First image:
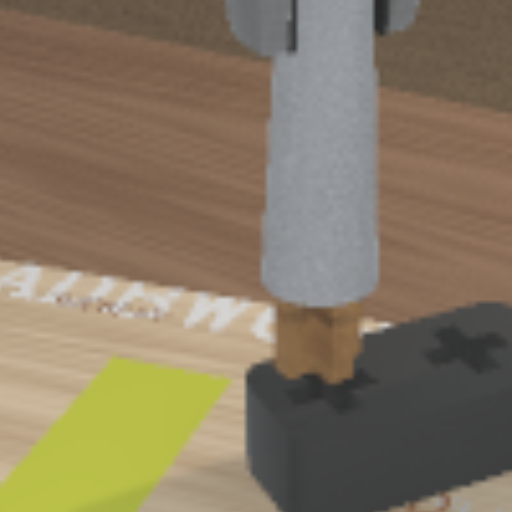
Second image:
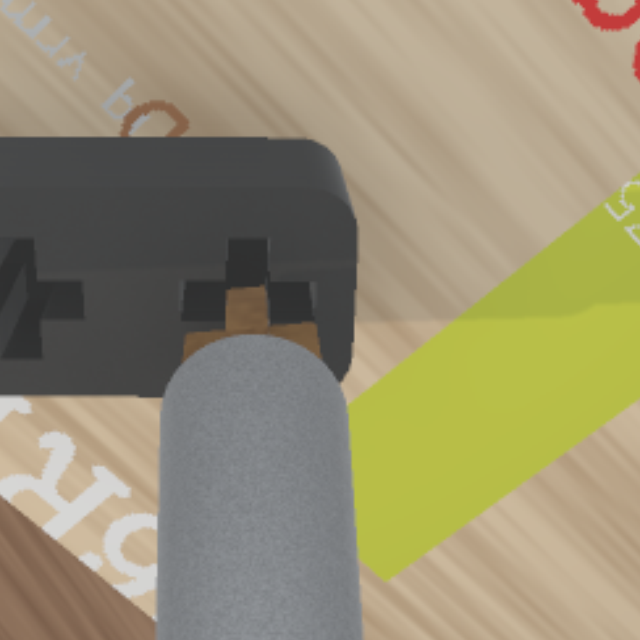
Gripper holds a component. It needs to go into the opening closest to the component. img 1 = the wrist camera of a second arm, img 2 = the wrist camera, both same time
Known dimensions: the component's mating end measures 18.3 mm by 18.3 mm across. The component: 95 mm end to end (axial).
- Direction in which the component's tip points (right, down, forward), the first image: [0.06, 0.75, 0.65]
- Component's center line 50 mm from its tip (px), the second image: (258, 599)
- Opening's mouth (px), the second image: (247, 301)
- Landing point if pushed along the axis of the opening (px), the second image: (251, 331)

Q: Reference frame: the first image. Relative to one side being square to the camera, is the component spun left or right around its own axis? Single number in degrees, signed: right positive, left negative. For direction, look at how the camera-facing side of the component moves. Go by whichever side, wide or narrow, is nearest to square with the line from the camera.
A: 33.6

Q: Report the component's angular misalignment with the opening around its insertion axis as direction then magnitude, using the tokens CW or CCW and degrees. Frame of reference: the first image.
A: CCW 5.9

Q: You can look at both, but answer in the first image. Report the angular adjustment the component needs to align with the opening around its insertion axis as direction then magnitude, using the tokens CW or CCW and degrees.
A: CW 5.9

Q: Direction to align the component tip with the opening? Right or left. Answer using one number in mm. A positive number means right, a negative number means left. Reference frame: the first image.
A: 2.8
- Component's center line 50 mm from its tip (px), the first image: (322, 130)
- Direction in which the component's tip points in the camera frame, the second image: [0.02, -0.35, 0.93]
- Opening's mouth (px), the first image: (330, 387)
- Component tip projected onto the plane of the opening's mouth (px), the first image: (317, 376)

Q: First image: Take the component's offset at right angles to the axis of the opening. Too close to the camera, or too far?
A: Too far.

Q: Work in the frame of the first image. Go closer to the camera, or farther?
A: Closer.
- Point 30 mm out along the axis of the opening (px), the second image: (249, 417)
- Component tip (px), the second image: (252, 343)
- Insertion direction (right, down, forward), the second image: [0.02, -0.35, 0.93]
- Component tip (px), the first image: (317, 362)
